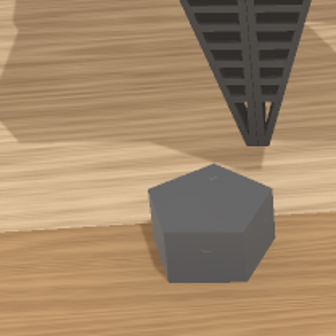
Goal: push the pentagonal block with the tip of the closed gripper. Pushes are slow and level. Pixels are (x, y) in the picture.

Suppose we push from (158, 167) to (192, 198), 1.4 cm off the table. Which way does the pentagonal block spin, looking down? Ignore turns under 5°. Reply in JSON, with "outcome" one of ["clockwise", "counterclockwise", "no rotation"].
{"outcome": "no rotation"}
